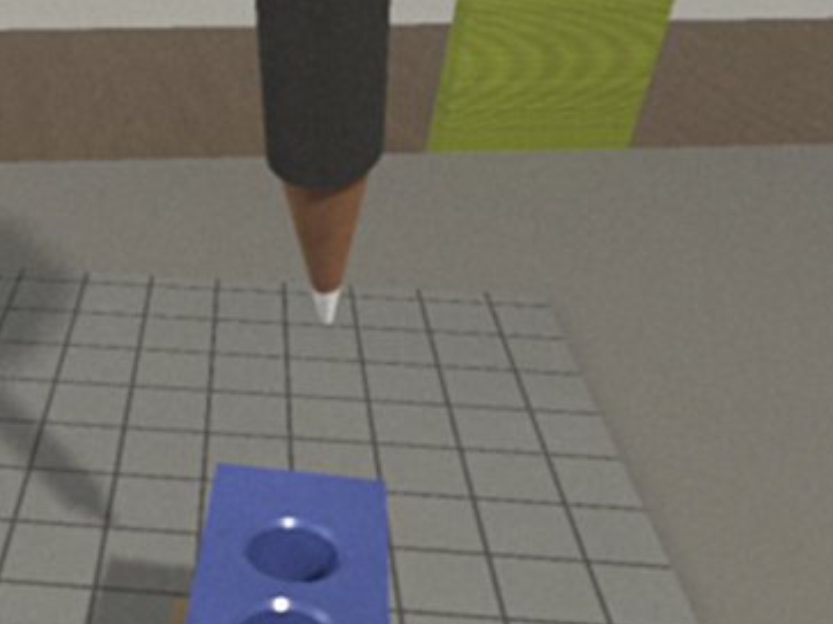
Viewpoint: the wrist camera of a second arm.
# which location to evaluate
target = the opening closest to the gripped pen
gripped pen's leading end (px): (326, 320)
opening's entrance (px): (293, 549)
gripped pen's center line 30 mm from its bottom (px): (323, 77)
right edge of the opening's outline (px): (339, 555)
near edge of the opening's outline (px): (289, 577)
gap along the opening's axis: 34.0 mm
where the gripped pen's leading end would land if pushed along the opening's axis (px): (290, 554)
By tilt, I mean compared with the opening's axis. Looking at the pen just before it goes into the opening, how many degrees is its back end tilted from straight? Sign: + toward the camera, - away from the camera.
+21°
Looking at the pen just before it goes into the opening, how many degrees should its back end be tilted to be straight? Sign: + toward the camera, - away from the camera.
-21°
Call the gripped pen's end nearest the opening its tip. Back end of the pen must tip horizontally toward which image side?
Right
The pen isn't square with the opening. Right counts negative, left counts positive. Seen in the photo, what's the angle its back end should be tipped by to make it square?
-7°
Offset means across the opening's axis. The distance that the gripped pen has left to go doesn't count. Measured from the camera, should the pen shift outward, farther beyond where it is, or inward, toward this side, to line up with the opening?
Outward
